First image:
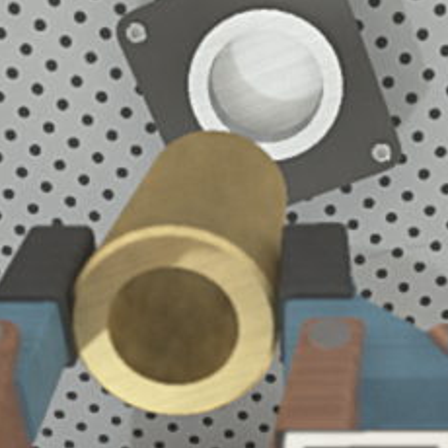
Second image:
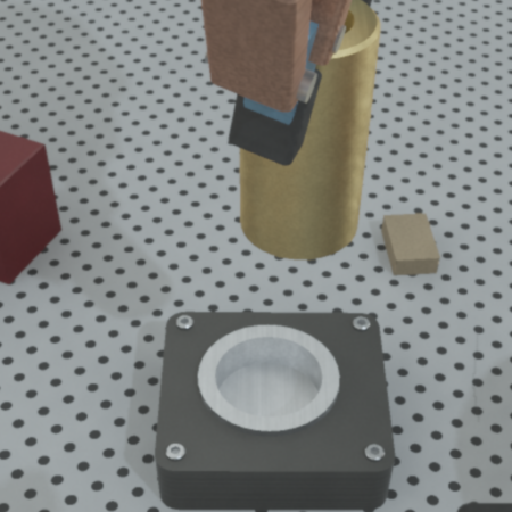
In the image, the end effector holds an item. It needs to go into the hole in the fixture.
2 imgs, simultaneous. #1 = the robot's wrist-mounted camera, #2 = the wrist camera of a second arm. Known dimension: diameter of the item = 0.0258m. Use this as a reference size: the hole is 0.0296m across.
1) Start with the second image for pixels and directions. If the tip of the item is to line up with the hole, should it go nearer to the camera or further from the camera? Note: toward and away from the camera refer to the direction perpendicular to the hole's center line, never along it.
Further

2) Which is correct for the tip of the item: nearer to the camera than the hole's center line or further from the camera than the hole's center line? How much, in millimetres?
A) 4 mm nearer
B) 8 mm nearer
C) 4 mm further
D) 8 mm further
B

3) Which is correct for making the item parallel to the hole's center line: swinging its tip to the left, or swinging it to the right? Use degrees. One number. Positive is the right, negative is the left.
0

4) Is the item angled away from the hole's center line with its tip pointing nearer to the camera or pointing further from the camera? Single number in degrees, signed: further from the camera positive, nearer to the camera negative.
0
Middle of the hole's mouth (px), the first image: (265, 87)
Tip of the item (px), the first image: (215, 199)
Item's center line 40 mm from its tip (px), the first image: (181, 303)
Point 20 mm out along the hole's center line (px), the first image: (261, 104)
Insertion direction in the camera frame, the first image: [0.01, -0.26, 0.96]
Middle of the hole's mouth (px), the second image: (268, 375)
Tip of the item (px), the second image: (299, 220)
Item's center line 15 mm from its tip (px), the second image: (302, 163)
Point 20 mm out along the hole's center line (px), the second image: (270, 324)
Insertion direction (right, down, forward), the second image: [-0.02, 0.65, 0.76]
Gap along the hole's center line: 61 mm
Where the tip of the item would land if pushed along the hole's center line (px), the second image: (289, 399)
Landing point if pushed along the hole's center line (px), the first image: (241, 118)

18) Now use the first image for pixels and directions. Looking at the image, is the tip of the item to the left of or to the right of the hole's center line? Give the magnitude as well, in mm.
Left, 6 mm
